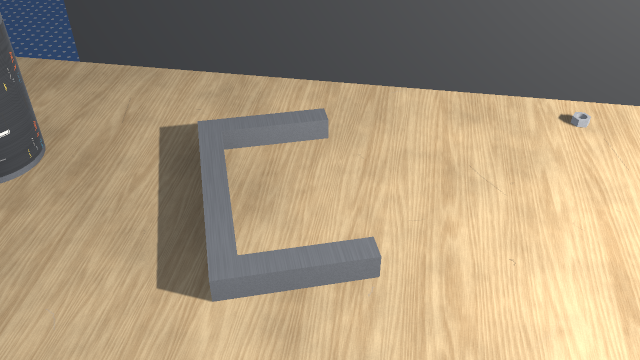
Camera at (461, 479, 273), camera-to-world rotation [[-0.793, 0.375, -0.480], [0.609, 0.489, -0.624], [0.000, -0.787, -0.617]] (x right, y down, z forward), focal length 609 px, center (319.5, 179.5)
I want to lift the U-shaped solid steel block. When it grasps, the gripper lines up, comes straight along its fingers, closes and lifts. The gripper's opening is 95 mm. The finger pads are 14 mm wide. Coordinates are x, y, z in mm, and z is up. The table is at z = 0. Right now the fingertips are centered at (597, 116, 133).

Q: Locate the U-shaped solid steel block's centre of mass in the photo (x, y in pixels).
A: (253, 192)

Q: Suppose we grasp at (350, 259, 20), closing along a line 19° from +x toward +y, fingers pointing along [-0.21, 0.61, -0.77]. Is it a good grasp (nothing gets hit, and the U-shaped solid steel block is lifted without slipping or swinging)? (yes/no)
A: no
